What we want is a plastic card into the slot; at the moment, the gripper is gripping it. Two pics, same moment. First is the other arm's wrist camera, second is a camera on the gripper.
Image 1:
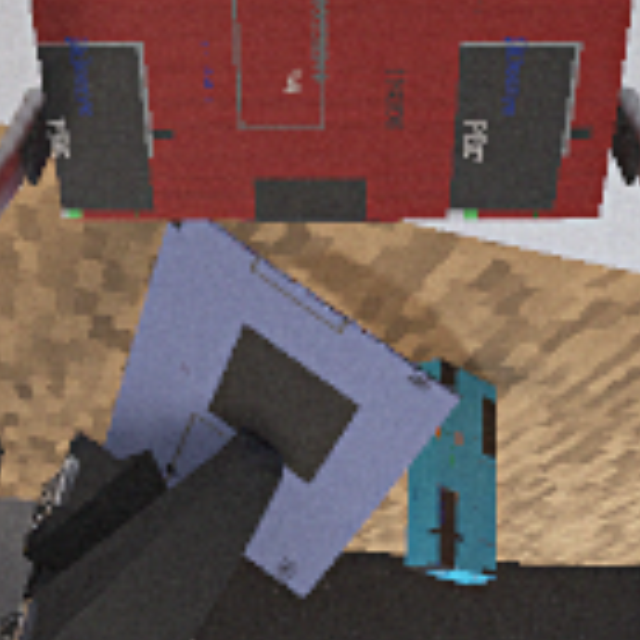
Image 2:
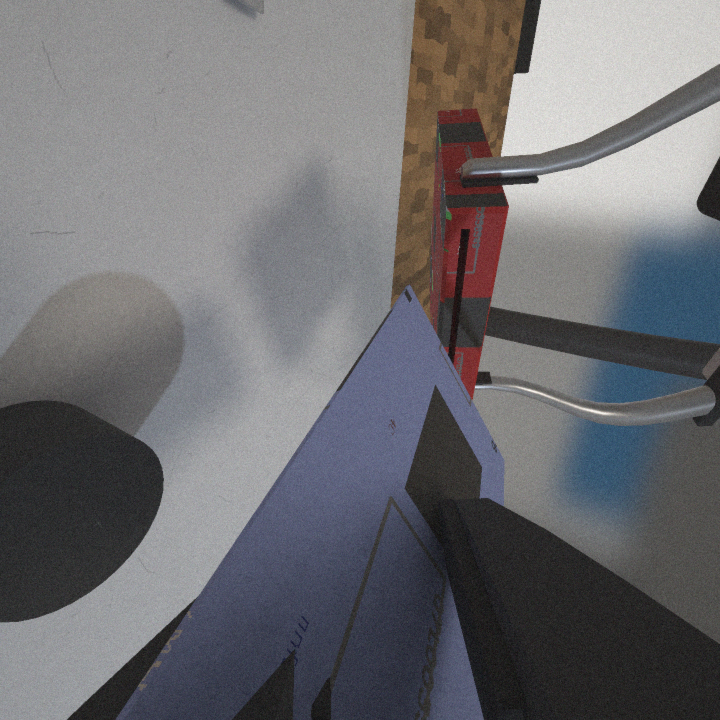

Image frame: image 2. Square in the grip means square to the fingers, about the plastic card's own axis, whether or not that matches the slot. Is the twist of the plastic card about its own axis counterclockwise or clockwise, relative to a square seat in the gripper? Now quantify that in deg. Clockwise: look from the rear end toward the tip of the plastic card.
26° counterclockwise
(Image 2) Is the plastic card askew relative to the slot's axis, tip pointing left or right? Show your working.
Tip at [459, 379]
50 mm back along its center line: [423, 554]
If it were straight, that would be at [479, 609]
The difference has a component of 47.4 px left
At about 6.62 px/mm, that's 47.4 / 6.62 = 7.2 mm
Its rear end leans asin(7.2 / 50) = 8° that way, so its tip points right
Final answer: Right
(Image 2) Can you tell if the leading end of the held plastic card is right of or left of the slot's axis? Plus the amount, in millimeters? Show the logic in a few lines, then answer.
Tip at [459, 379], slot at [455, 319]
Gap along the axis ≈ 20.6 mm
Pushed straight in, it lands at [454, 324]
Its miss has a component of 1.4 px left
Scale that way ≈ 3.64 px/mm
Offset = 1.4 / 3.64 = 0.4 mm
Final answer: 0.4 mm left
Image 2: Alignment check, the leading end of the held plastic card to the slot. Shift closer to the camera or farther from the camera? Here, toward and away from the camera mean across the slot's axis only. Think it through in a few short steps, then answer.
Image 2: tip at [459, 379], slot at [455, 319]
Image 1: tip at [315, 295], slot at [301, 187]
Let g be the gap along the axis, d the offset away from image 2's camera, and s the offset to the right in image 2
s ≈ -0.4 mm
In image 2 it looks 14.7 mm out along the axis: 0.65 g + 0.76 d = 14.7
In image 1 it looks 1.8 mm across the axis (right is positive): 0.98 d - 0.18 s = 1.8
Solving: g = 20.6 mm, d = 1.8 mm
Final answer: Closer
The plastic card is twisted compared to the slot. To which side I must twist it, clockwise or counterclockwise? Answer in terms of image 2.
Clockwise
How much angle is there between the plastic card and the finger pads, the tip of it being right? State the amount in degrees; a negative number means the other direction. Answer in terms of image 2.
18
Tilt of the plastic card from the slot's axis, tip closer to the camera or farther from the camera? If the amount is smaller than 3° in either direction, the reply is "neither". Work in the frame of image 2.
Farther
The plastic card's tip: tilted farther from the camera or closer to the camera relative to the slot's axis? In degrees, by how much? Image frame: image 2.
19° farther
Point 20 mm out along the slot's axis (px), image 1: [303, 293]
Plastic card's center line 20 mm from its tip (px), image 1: [281, 364]
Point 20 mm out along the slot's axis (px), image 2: [460, 372]
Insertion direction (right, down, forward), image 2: [0.10, -0.72, 0.68]
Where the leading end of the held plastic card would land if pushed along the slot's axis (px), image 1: [313, 186]
